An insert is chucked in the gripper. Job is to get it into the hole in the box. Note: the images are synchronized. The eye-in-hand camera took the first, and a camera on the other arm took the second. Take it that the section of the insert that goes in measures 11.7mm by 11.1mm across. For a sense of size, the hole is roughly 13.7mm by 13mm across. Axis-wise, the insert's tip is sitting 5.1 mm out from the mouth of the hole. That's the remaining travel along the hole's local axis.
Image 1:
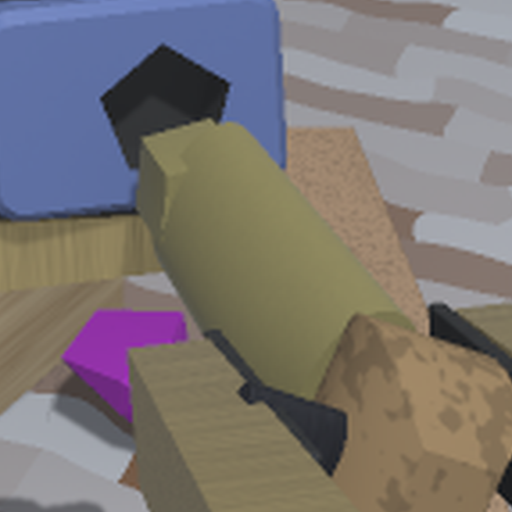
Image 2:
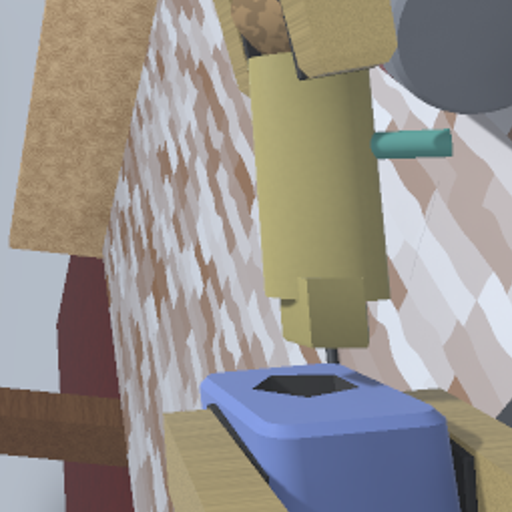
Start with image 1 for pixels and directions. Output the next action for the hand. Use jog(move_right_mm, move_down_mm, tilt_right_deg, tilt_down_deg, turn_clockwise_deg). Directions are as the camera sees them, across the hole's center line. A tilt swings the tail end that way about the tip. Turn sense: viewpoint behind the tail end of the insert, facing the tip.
jog(-0.4, -4.3, 0, -3, -26)
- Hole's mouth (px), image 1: [166, 111]
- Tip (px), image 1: [185, 171]
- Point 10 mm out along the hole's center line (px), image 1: [198, 148]
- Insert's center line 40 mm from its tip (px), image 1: [356, 412]
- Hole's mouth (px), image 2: [304, 384]
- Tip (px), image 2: [330, 342]
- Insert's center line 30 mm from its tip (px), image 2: [311, 121]
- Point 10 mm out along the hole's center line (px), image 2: [294, 307]
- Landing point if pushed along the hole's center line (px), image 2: [335, 381]
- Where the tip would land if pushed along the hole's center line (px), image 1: [169, 151]
